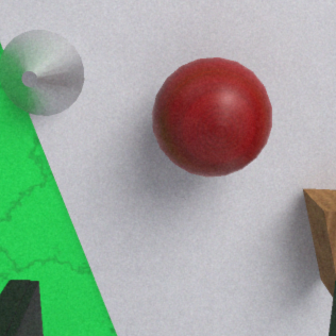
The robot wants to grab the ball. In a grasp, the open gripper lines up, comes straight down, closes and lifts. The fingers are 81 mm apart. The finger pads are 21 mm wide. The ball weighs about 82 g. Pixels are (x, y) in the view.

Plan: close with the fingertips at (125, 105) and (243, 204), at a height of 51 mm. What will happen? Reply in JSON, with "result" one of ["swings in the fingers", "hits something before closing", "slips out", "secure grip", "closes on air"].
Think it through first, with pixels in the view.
Way in: clear.
The fingers overlap it by 11 mm from their tips.
They meet a corner or a slope.
That's too steep for friction to hold.
Answer: {"result": "slips out"}
